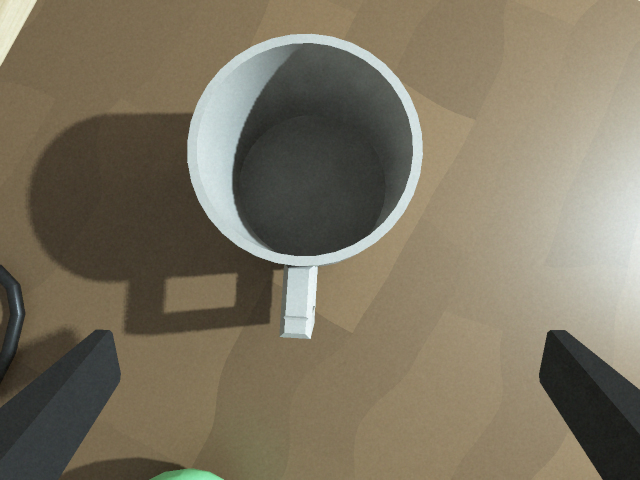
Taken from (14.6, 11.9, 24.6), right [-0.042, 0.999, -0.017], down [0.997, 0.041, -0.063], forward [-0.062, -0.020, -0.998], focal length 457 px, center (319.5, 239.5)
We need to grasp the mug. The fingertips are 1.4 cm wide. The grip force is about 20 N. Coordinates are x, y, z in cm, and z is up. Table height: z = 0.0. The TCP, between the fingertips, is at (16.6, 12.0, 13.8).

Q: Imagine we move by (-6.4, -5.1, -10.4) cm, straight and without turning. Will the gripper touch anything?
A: Yes

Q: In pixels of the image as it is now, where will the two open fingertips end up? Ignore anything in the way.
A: (119, 170) and (329, 168)

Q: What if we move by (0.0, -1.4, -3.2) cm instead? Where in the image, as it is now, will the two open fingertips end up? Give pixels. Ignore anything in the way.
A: (120, 331) and (446, 331)

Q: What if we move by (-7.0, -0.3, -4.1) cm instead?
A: (178, 116) and (476, 114)

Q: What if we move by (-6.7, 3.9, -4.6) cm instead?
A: (306, 135) and (599, 133)

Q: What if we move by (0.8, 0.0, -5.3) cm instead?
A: (185, 348) and (470, 348)

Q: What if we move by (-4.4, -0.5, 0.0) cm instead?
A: (109, 165) and (524, 162)

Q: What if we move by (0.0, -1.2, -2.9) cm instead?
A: (123, 333) and (456, 333)
